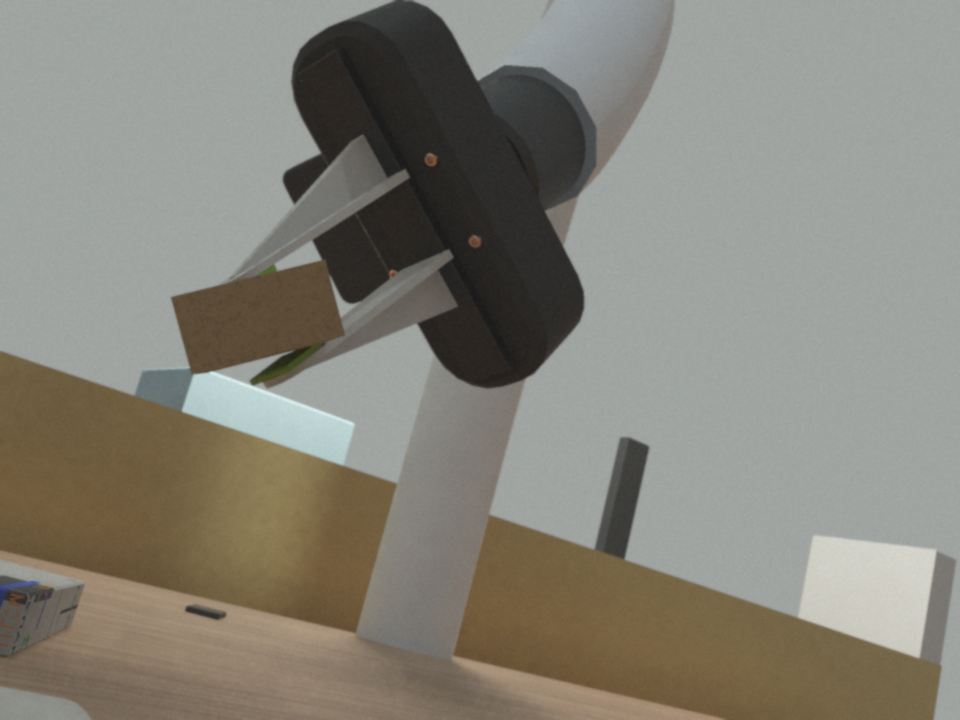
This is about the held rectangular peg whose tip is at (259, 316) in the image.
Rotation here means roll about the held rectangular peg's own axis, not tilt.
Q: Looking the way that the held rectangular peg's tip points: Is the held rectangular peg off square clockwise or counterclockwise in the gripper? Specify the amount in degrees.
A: Counterclockwise, 16°
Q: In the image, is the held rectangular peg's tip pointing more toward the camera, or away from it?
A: Toward
